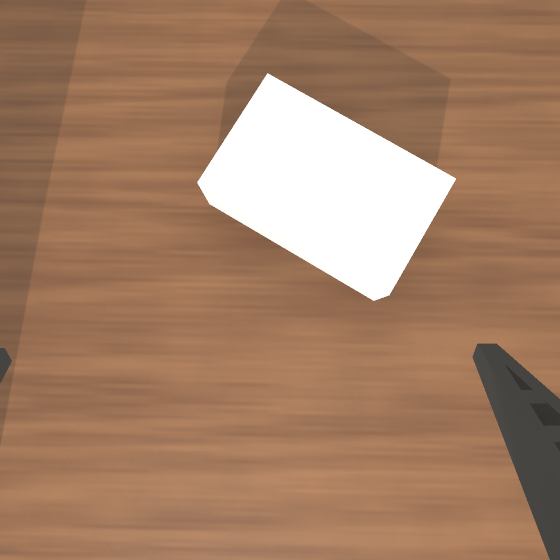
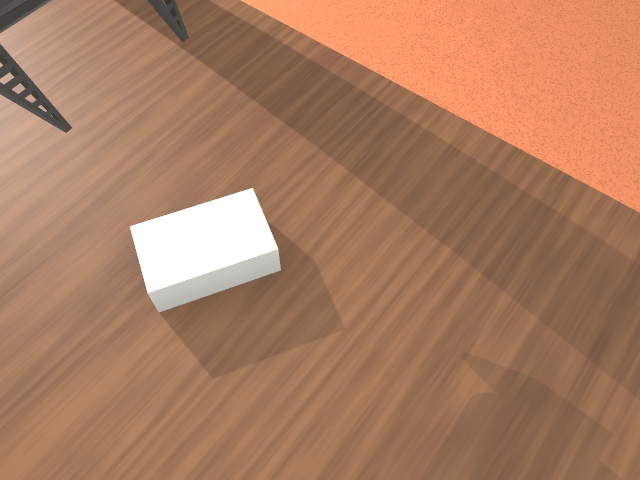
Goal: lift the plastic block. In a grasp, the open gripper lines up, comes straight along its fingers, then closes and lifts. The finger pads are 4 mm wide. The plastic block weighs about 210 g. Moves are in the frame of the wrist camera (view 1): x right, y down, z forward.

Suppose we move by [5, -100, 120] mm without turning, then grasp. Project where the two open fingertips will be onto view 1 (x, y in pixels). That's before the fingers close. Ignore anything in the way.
[164, 116] and [377, 113]

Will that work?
No.
